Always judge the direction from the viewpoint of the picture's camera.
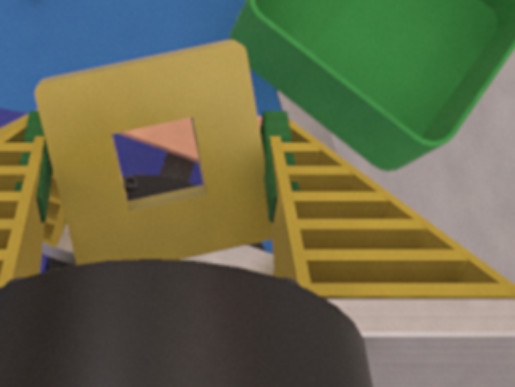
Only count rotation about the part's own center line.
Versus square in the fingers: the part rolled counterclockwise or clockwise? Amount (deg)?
11 deg counterclockwise
